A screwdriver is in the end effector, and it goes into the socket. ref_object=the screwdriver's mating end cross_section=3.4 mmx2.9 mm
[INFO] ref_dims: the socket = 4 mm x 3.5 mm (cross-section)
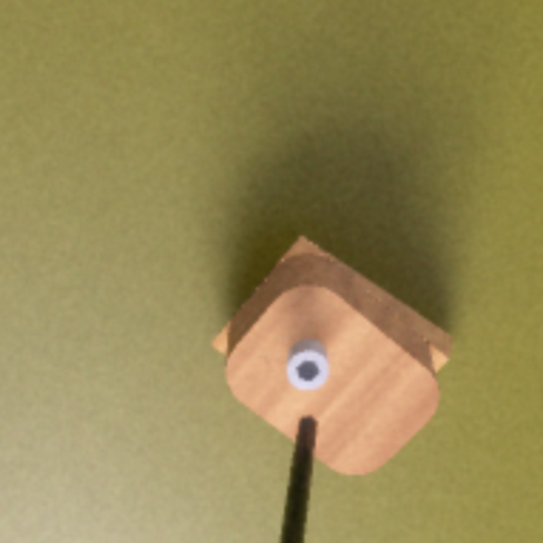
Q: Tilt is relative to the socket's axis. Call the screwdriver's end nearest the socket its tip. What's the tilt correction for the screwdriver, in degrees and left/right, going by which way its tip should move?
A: 5° left
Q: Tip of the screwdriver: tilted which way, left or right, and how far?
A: 5° to the right
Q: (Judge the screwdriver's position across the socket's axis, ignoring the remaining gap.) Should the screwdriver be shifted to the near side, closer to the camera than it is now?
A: Yes
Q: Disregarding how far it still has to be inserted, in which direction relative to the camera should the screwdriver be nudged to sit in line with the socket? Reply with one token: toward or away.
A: toward
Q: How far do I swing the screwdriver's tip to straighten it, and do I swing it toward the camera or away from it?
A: 2°, toward the camera
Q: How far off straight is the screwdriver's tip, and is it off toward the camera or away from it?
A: 2°, away from the camera
